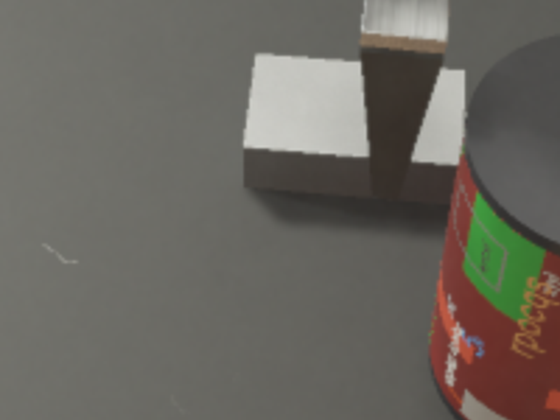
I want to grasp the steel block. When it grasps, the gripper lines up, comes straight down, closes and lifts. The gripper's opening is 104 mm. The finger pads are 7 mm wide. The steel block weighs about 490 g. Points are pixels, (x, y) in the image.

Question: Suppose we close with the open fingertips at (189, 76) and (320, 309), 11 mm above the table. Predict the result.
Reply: A finger catches its edge, and pushes it aside.
